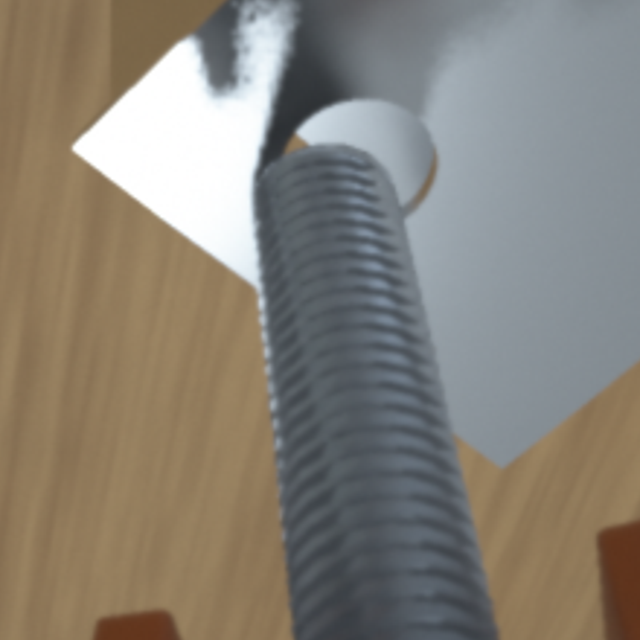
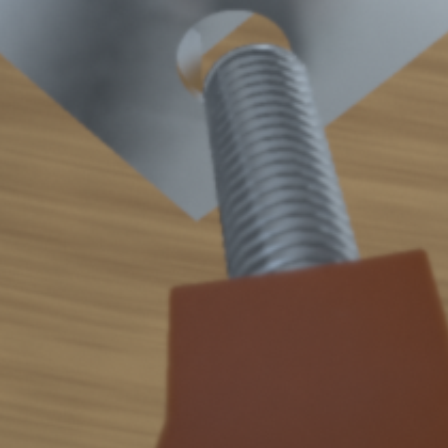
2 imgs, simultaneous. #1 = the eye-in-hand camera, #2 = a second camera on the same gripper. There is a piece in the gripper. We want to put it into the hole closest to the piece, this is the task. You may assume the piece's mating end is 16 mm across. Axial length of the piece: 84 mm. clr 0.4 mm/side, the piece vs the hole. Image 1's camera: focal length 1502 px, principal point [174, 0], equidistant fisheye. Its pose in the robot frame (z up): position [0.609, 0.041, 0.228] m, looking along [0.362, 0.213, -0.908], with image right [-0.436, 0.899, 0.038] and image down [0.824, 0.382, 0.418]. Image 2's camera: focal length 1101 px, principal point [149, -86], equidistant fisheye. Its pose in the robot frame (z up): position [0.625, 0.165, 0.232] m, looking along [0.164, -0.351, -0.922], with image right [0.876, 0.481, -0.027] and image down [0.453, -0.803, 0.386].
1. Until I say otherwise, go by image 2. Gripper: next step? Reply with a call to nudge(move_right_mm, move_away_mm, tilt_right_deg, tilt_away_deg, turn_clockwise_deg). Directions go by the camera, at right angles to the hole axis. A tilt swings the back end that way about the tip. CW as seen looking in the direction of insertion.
nudge(-2.8, -4.3, -3, -2, 0)
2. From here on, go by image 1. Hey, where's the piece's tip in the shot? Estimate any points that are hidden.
[323, 201]
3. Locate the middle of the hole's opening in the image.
[359, 169]
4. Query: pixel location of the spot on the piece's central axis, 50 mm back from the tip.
[383, 564]
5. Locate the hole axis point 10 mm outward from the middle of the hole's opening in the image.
[374, 221]
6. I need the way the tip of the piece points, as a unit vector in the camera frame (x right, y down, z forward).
[-0.02, -0.47, 0.88]
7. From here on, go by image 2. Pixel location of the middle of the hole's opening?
[234, 61]
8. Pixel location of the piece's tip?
[256, 86]
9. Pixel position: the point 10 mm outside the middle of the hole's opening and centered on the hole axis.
[237, 98]
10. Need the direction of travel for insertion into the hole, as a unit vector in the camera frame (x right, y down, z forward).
[0.03, -0.39, 0.92]
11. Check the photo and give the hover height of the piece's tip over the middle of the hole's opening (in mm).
0.6 mm
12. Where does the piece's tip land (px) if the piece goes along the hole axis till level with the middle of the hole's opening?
[255, 84]
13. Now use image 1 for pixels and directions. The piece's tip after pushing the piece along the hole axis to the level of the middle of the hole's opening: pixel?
[322, 198]
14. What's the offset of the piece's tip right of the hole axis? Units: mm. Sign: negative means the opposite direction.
-4.6
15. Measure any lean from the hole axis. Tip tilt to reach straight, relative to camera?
3° away from the camera.
